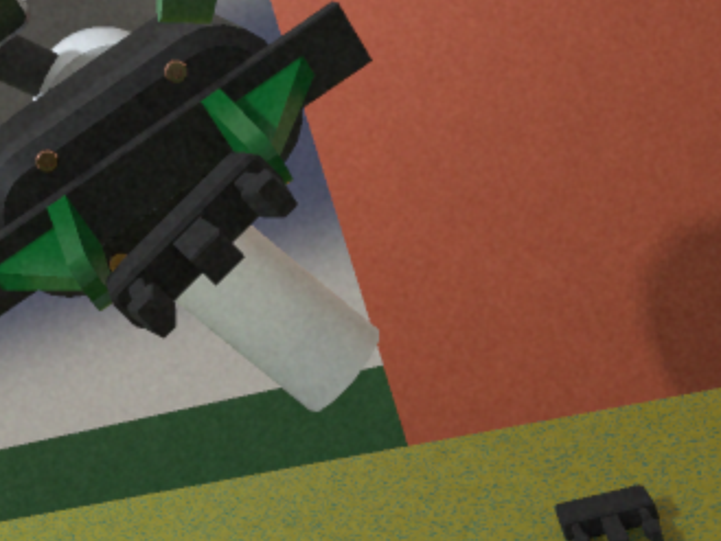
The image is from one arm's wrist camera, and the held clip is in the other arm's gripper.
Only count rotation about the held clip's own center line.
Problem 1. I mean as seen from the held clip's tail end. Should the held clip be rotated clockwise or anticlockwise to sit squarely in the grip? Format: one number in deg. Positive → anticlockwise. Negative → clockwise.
+10
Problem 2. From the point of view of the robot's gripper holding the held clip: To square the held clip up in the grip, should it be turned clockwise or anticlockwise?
Anticlockwise
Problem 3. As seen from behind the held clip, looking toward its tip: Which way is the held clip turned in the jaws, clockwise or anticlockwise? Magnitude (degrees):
Clockwise, 10°
